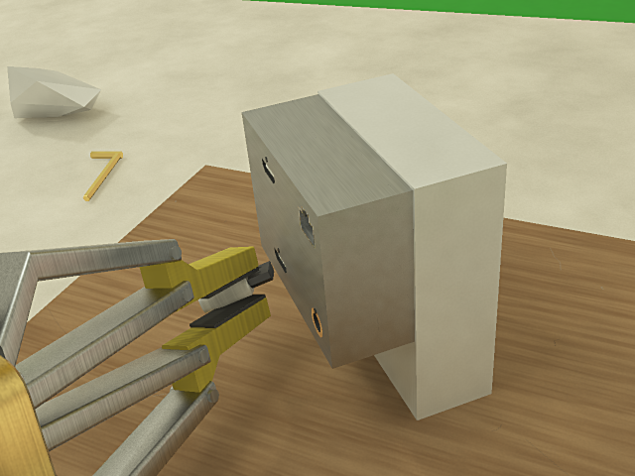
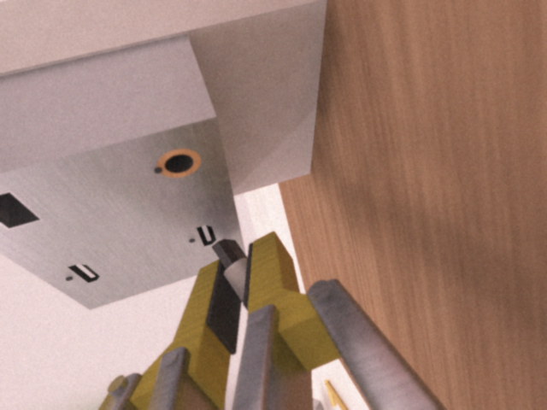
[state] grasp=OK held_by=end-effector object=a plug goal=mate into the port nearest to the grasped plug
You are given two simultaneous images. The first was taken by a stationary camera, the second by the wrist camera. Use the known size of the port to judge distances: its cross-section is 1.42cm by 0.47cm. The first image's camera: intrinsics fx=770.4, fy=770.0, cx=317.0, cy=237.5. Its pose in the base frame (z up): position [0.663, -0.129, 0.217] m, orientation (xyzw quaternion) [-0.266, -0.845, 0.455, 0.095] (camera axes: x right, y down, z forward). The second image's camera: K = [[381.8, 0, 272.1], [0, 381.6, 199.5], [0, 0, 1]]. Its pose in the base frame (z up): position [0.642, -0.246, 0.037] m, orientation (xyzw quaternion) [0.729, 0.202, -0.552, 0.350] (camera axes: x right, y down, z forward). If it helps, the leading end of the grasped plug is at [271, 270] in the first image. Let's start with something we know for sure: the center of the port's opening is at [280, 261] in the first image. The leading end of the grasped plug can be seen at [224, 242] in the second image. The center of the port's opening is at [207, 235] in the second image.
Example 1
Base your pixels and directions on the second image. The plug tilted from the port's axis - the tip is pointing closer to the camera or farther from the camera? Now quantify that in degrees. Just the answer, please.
11 degrees closer
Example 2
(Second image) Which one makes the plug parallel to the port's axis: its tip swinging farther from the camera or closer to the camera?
farther
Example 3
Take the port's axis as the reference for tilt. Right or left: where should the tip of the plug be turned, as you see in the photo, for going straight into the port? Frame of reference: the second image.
right
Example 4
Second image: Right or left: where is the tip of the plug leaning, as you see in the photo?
left
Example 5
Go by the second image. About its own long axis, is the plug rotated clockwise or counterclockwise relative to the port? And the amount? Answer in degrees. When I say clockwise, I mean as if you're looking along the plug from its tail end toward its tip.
22 degrees counterclockwise
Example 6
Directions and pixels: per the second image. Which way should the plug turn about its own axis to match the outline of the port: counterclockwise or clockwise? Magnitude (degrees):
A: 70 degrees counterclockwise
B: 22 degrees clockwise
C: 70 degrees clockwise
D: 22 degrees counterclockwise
B
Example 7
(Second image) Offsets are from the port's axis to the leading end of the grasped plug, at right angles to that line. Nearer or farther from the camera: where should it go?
nearer
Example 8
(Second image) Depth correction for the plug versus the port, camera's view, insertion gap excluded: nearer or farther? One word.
nearer
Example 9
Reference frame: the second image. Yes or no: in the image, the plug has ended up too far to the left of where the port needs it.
No
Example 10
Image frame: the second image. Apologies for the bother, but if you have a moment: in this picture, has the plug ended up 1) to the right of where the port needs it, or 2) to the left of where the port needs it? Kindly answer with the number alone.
1
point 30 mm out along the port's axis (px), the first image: [204, 283]
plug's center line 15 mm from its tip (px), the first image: [236, 285]
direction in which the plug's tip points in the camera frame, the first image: [0.92, -0.39, -0.09]
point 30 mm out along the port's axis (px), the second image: [231, 322]
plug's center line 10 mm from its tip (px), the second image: [241, 267]
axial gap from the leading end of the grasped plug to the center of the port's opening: 3.5 mm
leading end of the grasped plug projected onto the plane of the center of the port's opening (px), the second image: [221, 234]
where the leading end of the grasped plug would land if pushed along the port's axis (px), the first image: [280, 268]
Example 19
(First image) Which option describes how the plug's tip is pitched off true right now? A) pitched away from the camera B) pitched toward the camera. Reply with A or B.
B
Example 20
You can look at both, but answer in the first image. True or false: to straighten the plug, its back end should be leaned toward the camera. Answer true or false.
true
